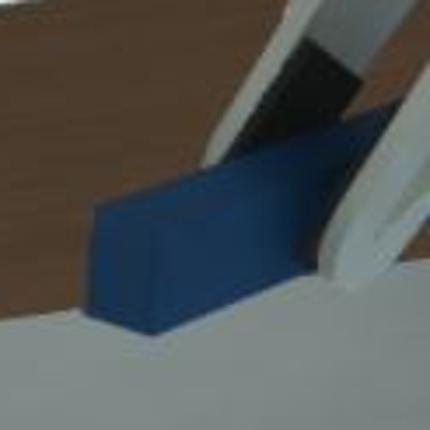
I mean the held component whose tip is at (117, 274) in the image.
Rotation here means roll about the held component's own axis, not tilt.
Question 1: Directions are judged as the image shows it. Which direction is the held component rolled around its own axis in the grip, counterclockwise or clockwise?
Counterclockwise
